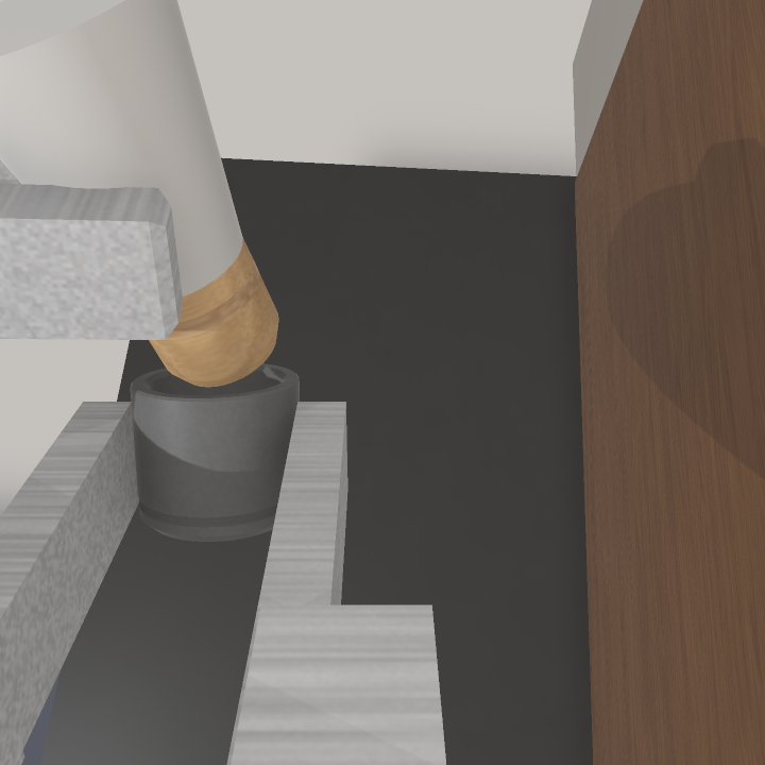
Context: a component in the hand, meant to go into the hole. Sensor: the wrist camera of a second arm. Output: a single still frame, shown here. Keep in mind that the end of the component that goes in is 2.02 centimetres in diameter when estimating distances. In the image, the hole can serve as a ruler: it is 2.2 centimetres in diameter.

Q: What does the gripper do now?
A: Swing the component's rear end 21 degrees right and 27 degrees to the far side, pivoting on its tip. Move the component 2.2 mm left and 0.9 mm to the far side. Then slide it straight in.

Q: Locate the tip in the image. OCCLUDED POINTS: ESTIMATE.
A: (228, 350)

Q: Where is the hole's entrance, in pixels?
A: (216, 378)

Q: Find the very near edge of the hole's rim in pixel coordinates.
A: (216, 394)

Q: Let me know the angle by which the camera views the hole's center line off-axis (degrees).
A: 77 degrees

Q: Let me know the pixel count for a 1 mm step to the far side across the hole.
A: 1.3

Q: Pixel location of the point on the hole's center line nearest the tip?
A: (215, 350)

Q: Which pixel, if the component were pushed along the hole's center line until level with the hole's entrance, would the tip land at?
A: (229, 378)

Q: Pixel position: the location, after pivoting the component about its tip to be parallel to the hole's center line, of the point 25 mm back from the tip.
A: (222, 196)
